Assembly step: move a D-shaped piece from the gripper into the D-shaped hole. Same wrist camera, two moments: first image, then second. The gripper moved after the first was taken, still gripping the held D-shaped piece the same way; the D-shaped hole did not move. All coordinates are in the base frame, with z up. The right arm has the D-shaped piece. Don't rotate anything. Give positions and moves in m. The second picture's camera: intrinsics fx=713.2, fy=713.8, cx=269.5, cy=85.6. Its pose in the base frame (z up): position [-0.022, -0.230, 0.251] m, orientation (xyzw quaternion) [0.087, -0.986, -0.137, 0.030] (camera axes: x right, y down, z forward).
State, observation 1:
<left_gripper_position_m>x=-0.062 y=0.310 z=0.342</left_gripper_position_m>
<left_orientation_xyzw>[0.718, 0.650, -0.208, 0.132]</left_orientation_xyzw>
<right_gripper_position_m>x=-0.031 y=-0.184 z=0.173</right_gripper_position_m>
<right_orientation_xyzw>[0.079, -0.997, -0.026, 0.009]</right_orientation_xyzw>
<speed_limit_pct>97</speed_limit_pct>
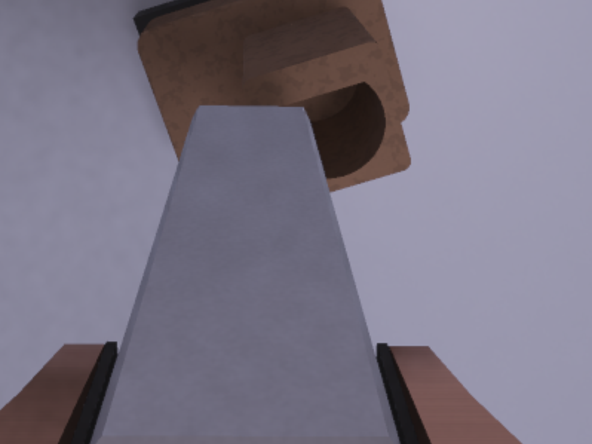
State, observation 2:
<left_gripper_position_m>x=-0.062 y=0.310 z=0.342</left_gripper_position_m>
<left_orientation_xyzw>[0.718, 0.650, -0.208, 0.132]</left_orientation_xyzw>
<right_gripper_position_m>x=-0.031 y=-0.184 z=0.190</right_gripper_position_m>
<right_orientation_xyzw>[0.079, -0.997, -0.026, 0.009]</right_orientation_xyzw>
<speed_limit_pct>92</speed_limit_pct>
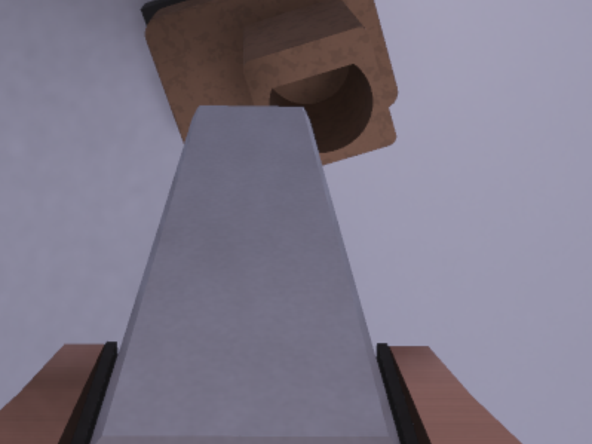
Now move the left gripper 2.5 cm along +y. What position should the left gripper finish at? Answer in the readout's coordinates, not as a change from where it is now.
x=-0.062 y=0.335 z=0.342

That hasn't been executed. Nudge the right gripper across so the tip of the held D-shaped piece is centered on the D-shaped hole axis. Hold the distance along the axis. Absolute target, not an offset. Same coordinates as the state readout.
x=-0.049 y=-0.184 z=0.190

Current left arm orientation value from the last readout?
[0.718, 0.650, -0.208, 0.132]
